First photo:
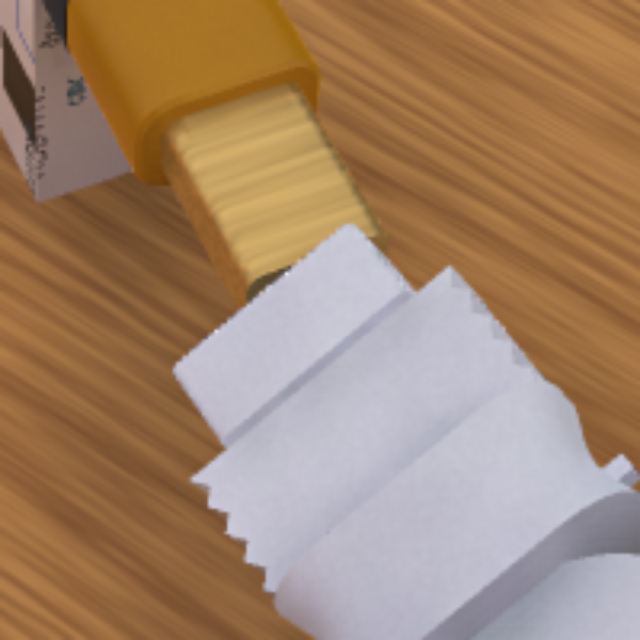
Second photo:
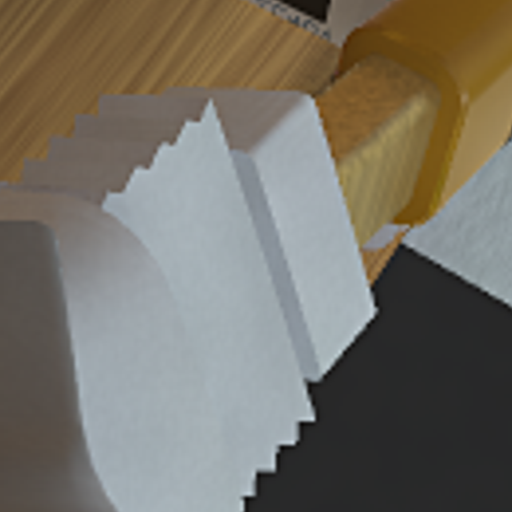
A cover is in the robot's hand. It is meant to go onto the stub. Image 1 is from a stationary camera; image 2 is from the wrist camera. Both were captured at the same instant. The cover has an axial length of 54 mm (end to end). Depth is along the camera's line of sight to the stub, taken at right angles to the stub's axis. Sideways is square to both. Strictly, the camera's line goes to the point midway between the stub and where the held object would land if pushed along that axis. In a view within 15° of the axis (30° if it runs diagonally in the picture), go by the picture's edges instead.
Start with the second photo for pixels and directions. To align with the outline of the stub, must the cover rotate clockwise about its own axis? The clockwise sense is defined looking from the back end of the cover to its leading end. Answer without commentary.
Yes

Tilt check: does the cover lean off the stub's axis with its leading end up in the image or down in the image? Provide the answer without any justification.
Up

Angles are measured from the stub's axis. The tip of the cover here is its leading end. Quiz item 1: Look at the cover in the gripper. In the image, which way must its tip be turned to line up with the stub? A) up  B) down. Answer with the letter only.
B

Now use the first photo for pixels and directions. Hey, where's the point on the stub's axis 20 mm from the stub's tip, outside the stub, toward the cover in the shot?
(409, 445)

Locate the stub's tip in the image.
(317, 281)

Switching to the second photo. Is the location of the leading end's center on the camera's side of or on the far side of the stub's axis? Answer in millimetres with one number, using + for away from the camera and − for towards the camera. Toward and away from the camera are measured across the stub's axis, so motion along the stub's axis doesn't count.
-4.2

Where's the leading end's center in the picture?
(273, 200)

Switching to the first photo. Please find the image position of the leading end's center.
(287, 320)

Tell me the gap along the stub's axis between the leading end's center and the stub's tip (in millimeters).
3.0

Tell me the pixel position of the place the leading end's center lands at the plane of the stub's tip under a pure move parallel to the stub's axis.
(274, 296)

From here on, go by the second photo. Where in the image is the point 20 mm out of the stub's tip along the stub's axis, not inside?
(150, 337)

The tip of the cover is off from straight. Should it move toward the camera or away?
away

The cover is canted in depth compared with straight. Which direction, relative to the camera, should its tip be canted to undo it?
Away from the camera

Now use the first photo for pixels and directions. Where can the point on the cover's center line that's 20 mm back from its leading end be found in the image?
(403, 475)

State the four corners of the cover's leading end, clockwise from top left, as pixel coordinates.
(167, 368), (349, 218), (402, 274), (228, 418)

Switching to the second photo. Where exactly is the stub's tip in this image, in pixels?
(280, 225)

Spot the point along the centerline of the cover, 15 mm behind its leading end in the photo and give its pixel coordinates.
(174, 301)

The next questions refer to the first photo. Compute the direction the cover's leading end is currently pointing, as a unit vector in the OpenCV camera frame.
[-0.50, -0.62, 0.60]

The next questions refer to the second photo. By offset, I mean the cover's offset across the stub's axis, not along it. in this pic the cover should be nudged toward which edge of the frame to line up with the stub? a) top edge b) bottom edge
b

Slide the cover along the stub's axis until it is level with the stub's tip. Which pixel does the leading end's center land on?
(291, 185)
